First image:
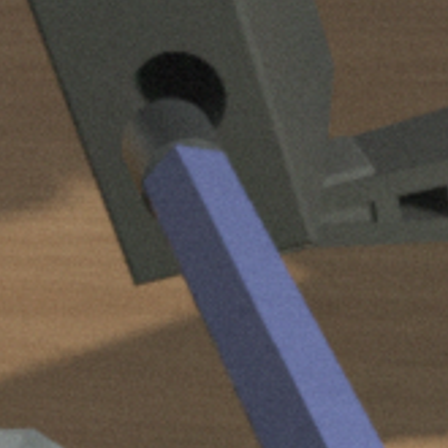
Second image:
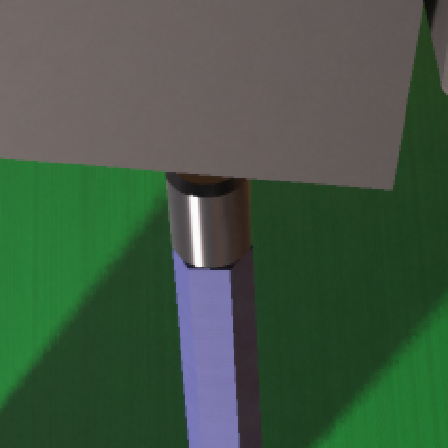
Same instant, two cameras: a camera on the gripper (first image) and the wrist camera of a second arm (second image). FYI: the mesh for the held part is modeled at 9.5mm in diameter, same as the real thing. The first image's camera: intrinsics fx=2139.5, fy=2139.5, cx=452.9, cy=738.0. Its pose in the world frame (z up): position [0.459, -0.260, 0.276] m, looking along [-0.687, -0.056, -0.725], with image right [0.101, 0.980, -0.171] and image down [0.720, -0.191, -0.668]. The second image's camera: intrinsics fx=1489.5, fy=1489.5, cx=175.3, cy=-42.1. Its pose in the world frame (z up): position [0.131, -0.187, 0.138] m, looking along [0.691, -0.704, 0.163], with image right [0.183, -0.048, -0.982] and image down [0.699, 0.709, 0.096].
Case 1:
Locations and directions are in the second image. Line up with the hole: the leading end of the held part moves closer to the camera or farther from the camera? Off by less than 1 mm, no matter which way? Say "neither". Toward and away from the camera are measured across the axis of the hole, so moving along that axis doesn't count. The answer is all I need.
neither
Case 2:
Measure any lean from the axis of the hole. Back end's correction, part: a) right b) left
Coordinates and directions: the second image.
b
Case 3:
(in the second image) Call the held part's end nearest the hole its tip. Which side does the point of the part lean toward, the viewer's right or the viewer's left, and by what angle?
The viewer's left, 2°
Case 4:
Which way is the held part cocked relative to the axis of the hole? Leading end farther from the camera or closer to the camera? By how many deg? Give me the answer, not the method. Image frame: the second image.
16 degrees farther
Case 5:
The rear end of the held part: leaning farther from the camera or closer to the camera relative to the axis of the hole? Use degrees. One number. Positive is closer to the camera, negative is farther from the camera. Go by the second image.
+16
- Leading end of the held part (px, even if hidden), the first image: [166, 140]
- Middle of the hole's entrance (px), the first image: [178, 98]
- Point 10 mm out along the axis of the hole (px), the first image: [169, 134]
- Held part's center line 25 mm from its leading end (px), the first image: [217, 241]
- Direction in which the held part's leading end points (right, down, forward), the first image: [-0.29, -0.59, 0.76]
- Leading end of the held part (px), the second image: [207, 162]
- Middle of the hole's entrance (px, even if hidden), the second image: [206, 102]
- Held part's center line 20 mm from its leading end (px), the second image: [215, 290]
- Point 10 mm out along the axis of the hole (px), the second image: [207, 155]
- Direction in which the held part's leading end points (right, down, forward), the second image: [-0.06, -0.84, -0.54]
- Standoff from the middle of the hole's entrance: 0.0117 m
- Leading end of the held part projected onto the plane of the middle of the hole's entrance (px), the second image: [206, 101]
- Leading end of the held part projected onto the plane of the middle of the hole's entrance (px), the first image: [177, 98]
